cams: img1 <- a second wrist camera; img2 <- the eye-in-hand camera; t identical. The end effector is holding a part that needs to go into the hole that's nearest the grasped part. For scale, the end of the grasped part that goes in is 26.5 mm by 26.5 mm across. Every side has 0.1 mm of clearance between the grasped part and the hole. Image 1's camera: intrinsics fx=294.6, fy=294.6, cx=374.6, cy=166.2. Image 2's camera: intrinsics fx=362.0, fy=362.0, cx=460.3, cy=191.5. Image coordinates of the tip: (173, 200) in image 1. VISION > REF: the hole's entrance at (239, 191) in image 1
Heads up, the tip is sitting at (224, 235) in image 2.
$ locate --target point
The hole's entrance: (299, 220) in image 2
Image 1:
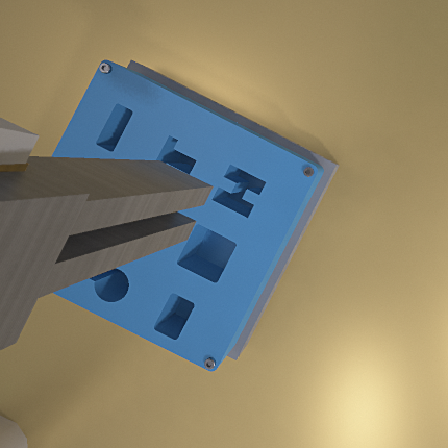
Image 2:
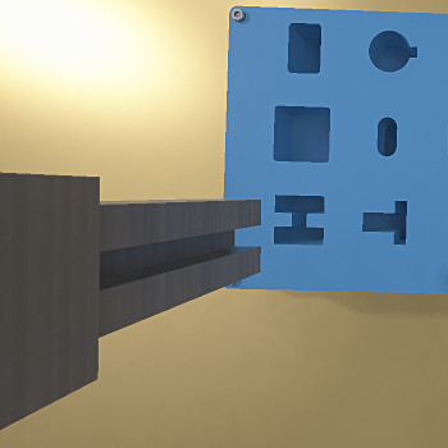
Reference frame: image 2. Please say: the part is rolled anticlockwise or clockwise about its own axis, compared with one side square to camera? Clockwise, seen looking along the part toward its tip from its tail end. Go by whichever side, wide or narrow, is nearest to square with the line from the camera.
clockwise
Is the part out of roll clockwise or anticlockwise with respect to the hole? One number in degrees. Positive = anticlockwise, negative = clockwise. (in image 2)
1
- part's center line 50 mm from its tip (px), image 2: (83, 261)
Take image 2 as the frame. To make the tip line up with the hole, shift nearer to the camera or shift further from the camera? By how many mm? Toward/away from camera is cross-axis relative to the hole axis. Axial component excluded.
0 mm
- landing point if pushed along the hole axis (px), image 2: (300, 221)
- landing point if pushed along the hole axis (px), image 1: (238, 189)
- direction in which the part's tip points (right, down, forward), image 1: [-0.01, 0.00, 1.00]
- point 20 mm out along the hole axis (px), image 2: (281, 223)
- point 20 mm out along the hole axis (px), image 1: (224, 193)
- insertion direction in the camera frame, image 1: [-0.01, 0.00, 1.00]
